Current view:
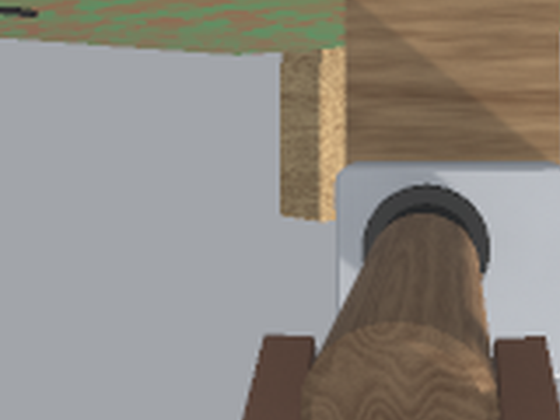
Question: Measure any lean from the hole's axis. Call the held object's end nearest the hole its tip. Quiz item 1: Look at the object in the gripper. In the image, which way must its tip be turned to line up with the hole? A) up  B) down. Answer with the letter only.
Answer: B
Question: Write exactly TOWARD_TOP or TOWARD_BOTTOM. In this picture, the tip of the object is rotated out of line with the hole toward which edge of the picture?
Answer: TOWARD_TOP
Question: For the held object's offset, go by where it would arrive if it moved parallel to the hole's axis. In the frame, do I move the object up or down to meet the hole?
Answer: down
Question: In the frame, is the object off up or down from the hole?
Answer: up
